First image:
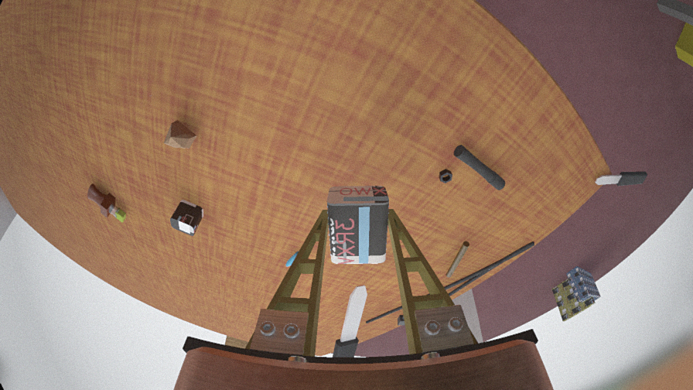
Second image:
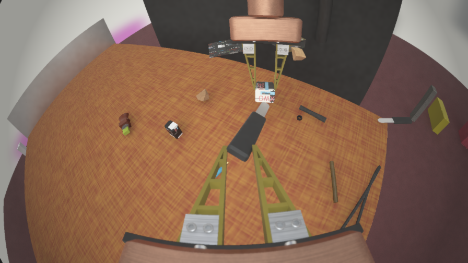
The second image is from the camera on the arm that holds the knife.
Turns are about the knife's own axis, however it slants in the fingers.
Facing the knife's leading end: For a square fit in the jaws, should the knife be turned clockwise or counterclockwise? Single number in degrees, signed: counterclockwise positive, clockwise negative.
-27

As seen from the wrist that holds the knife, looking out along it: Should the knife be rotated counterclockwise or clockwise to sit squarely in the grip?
counterclockwise

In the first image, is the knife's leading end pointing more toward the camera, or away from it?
toward
